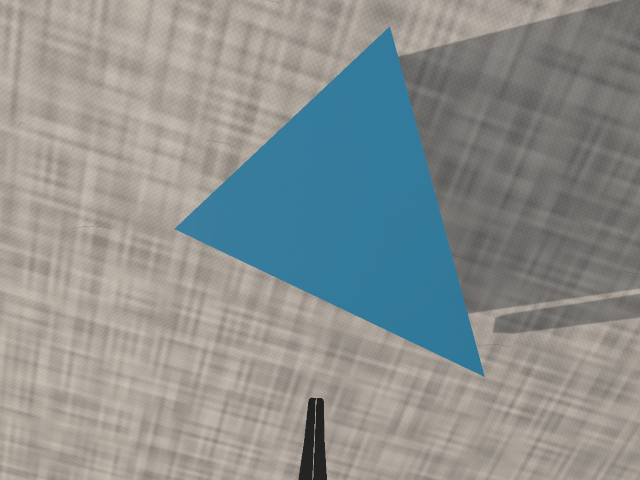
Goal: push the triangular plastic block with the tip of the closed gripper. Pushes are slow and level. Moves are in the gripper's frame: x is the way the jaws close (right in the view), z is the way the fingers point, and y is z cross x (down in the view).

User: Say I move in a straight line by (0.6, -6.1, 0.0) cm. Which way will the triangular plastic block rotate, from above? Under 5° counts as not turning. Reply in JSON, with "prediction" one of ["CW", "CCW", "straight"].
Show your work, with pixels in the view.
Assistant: The push goes from (315, 406) to (347, 208).
In the view, it goes mostly up.
The center of mass is at (348, 211). Projected to the push's height, it's at (350, 220).
The push's line passes through the center of mass.
Pushing up, through the center of mass, slides it with almost no turn.
Answer: {"prediction": "straight"}

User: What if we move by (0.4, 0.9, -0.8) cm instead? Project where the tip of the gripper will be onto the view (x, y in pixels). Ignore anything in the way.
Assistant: (329, 453)

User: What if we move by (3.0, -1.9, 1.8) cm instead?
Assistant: (408, 323)

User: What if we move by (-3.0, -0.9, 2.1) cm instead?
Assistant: (232, 340)

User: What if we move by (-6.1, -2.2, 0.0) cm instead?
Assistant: (108, 331)
